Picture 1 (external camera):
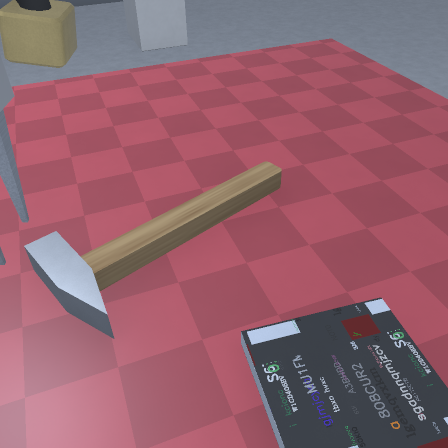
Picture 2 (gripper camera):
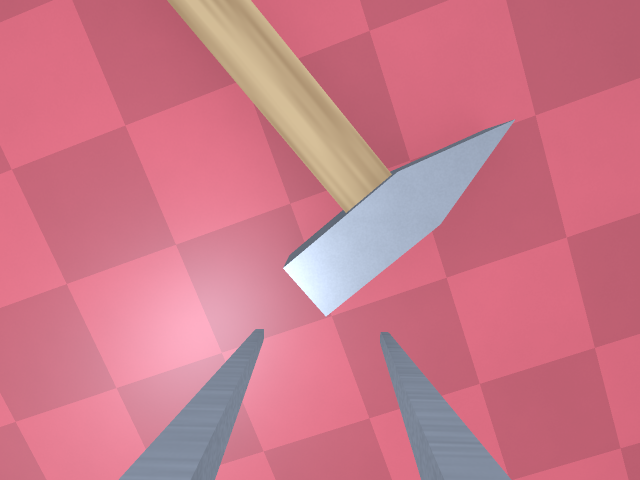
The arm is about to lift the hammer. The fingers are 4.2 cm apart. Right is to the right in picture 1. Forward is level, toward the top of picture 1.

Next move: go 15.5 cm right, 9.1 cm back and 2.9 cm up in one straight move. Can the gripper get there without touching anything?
Yes
